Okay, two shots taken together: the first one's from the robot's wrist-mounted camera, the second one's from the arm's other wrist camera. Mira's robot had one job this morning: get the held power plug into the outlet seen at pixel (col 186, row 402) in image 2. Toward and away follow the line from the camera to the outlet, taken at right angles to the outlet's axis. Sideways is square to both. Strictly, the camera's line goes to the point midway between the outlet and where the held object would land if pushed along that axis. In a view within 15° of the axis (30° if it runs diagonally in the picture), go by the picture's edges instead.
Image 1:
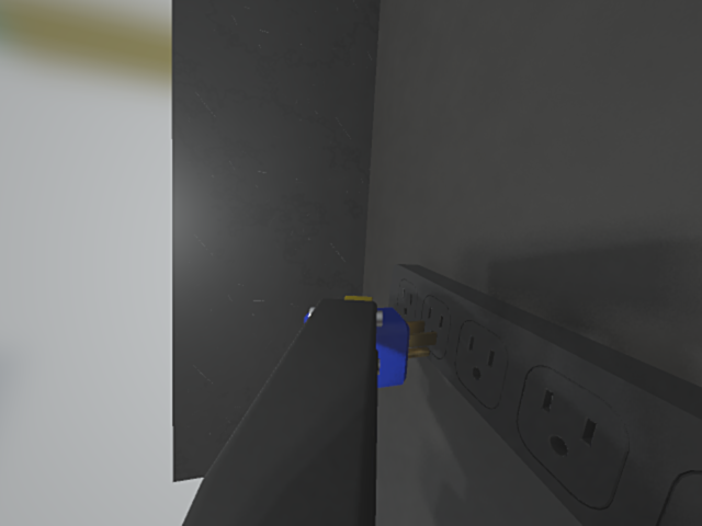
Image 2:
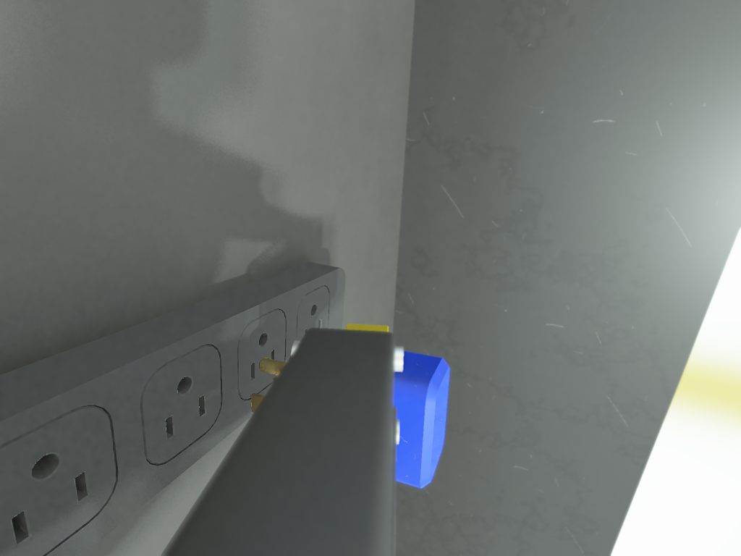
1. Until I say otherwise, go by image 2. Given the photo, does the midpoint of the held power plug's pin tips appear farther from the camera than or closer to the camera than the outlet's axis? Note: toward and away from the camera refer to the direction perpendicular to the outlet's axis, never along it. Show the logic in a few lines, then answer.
Image 2: tip at (262, 379), outlet at (186, 402)
Image 1: tip at (429, 341), outlet at (478, 361)
Let g be the gap along the axis, d the offset away from image 2's camera, and s the offset downward in image 2
s ≈ -14.3 mm
In image 2 it looks 19.1 mm out along the axis: 0.78 g + 0.63 d + 0.04 s = 19.1
In image 1 it looks -11.5 mm across the axis (down is positive): -0.96 d - 0.28 s = -11.5
Solving: g = 12.2 mm, d = 16.2 mm
Final answer: farther
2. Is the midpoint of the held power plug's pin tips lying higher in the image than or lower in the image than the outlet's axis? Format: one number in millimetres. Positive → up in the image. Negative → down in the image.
14.3
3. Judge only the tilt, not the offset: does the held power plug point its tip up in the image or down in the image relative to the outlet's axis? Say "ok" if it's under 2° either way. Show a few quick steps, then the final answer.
Tip at (262, 379)
50 mm back along its center line: (400, 412)
If it were straight, that would be at (398, 424)
The difference has a component of 11.9 px up in the image
At about 3.44 px/mm, that's 11.9 / 3.44 = 3.5 mm
Its back end leans asin(3.5 / 50) = 4° that way, so its tip points down in the image
Final answer: down
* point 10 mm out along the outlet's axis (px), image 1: (458, 363)
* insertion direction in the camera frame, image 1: [0.96, 0.03, 0.27]
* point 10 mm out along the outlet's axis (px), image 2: (211, 411)
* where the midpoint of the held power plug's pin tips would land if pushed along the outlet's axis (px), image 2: (234, 370)
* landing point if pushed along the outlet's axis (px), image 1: (450, 340)
